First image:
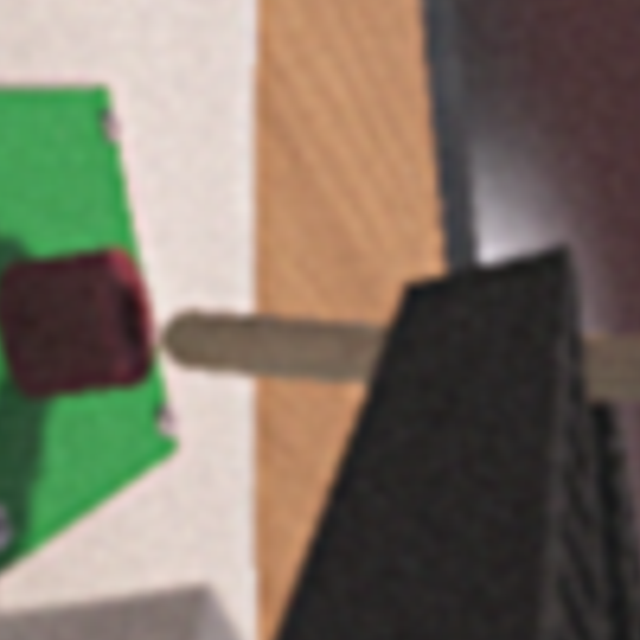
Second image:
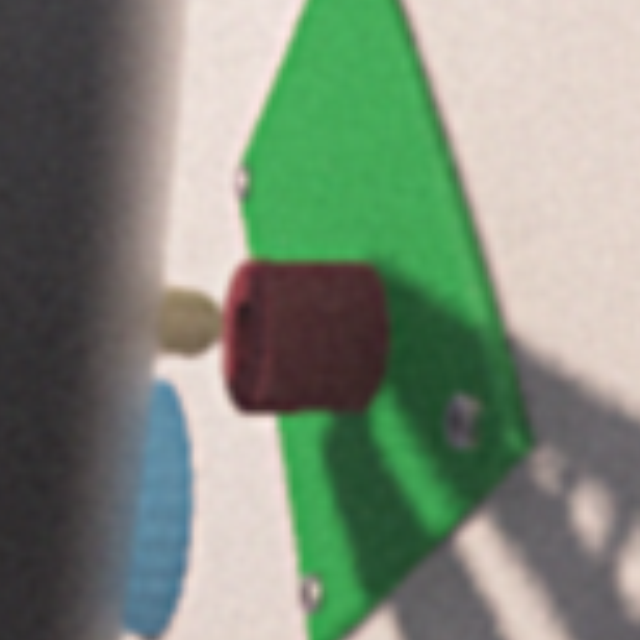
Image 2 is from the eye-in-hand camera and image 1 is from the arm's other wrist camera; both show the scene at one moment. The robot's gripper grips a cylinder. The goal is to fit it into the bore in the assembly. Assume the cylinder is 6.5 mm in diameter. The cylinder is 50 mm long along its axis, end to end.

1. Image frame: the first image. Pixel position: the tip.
[162, 337]
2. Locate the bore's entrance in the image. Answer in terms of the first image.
[131, 315]
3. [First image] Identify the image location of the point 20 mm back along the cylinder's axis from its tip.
[351, 352]
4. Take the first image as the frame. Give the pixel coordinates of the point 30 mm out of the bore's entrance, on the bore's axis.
[413, 271]
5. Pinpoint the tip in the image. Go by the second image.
[219, 326]
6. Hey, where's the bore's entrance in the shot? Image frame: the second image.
[241, 336]
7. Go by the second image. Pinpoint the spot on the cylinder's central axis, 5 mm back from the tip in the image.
[172, 321]
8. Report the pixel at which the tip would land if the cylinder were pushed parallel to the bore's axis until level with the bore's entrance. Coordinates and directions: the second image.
[250, 326]
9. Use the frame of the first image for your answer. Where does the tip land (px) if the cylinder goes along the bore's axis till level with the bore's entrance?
[135, 340]
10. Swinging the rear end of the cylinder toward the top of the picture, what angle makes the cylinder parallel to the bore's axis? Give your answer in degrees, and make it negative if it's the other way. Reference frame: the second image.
-5
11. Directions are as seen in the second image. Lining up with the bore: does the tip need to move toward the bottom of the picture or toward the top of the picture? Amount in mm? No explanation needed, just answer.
0.9 mm down
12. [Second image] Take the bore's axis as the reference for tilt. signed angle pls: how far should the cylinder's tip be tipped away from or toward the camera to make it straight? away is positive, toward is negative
-12°
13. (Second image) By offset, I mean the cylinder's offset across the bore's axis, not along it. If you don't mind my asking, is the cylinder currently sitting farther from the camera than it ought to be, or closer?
closer
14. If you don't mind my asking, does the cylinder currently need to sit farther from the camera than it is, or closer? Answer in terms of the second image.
farther
